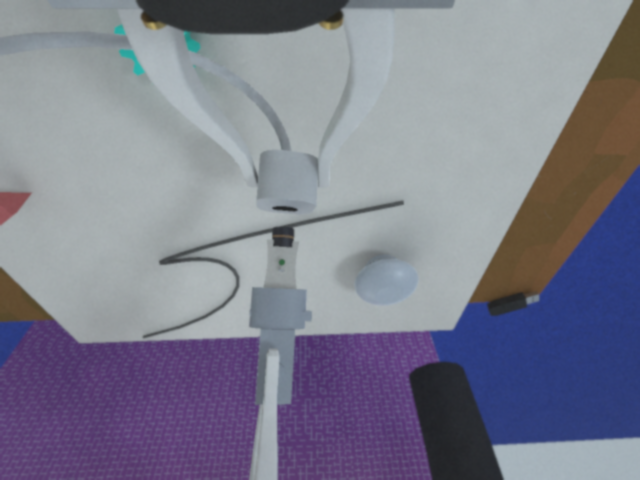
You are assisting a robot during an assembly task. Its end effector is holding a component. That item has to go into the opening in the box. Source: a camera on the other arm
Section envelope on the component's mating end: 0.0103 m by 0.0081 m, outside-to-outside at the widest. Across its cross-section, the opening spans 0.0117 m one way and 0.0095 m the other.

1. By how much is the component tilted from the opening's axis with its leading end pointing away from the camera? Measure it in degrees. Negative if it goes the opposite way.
0

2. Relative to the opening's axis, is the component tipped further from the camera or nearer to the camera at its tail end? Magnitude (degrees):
0 deg
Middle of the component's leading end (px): (283,228)
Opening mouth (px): (284,209)
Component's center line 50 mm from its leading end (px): (276,338)
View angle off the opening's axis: 77 deg
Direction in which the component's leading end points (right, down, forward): [0.05, -0.99, 0.13]
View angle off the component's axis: 81 deg
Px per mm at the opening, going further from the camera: 0.5
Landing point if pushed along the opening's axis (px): (284,209)
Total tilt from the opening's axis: 0 deg
